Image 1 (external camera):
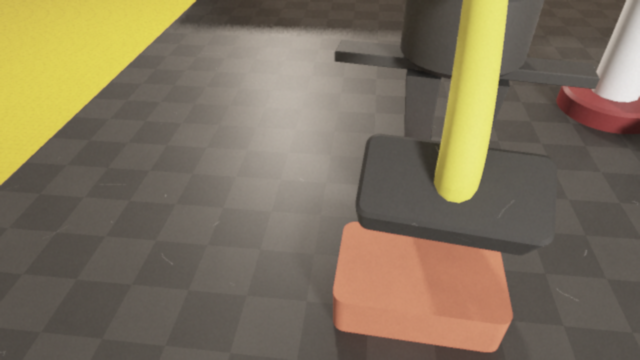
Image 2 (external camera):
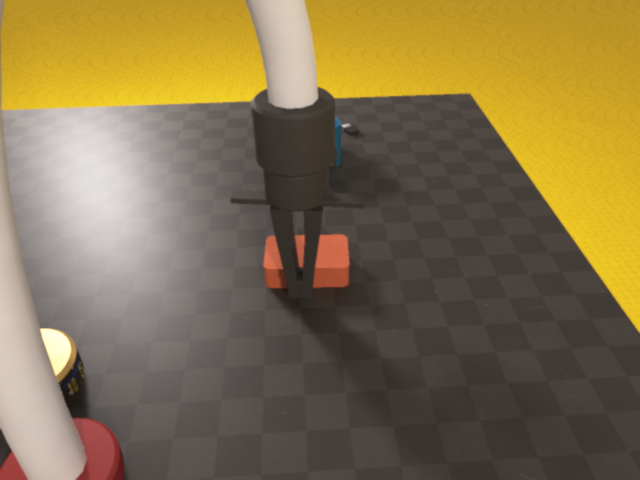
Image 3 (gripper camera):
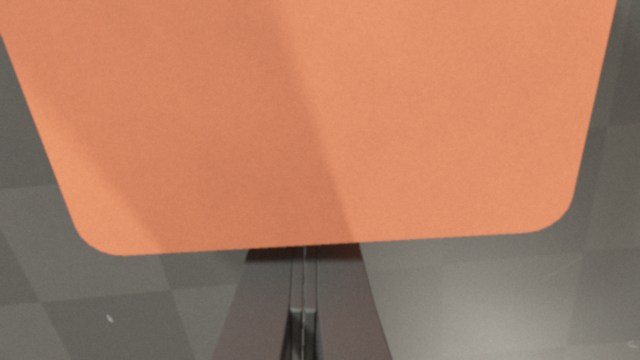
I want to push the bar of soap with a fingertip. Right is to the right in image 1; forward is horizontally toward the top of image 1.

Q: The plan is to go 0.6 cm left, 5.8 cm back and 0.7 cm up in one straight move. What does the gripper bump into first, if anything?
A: The bar of soap
